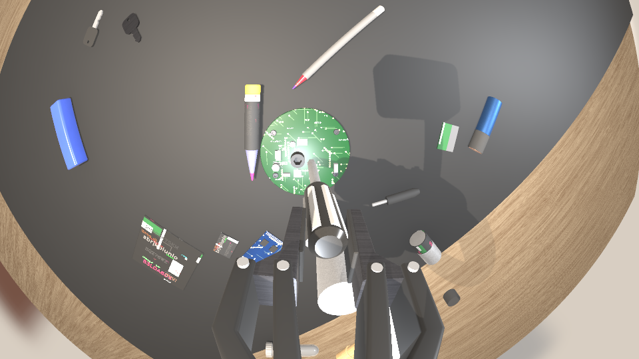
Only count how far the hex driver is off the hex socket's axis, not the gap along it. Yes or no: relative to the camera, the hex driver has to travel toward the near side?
Yes
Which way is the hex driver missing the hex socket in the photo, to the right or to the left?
It's missing it to the right.
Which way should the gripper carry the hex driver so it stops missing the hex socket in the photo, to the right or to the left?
It should carry it to the left.
